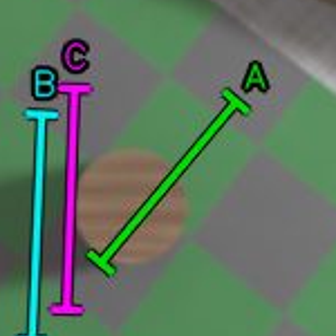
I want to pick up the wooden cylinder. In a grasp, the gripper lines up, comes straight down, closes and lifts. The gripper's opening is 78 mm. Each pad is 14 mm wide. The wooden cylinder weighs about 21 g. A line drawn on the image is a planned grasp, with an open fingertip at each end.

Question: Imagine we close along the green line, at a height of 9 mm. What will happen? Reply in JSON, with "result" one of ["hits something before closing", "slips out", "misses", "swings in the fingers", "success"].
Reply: {"result": "success"}
